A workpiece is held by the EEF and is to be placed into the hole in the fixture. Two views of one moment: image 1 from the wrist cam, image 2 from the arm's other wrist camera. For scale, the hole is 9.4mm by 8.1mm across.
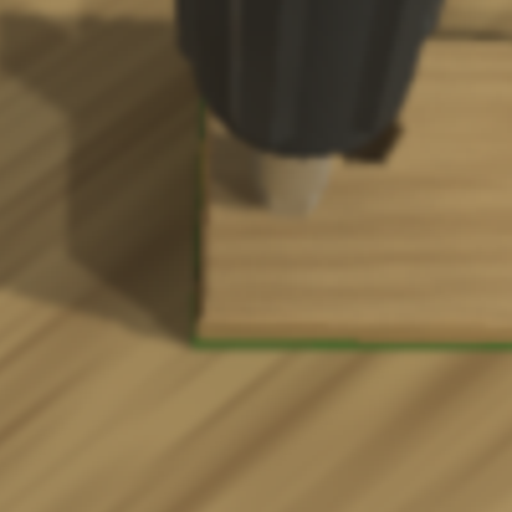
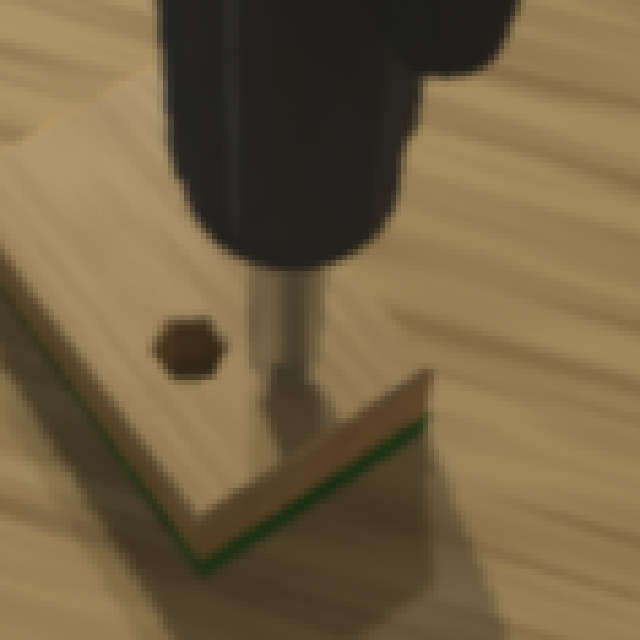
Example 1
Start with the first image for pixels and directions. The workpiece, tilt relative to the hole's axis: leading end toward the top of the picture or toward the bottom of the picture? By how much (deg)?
2 degrees down
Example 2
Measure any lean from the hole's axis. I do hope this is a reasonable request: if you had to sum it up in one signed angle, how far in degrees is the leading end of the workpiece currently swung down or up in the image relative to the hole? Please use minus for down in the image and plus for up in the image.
-2°
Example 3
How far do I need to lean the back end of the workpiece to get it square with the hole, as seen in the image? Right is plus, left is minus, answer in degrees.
2°
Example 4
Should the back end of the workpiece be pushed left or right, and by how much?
Right, 2°
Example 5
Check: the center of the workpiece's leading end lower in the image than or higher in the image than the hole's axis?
lower
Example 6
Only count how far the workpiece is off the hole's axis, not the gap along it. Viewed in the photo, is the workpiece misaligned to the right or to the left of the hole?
Left
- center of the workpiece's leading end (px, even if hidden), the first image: (289,185)
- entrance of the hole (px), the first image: (362,128)
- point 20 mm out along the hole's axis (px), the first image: (380,82)
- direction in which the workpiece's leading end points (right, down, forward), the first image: [-0.07, 0.46, 0.89]
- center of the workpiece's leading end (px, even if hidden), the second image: (284,363)
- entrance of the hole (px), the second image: (190,350)
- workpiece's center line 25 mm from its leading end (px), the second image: (287,276)
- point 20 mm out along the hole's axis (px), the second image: (186,274)
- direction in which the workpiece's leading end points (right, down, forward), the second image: [0.08, 0.46, 0.89]
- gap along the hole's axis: 2.4 mm
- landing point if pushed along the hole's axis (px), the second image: (284,371)
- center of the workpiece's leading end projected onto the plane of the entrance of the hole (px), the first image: (288,190)
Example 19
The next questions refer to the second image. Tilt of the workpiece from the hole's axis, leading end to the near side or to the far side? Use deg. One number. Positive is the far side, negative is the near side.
+3
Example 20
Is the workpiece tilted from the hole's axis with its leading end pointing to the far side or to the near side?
far side
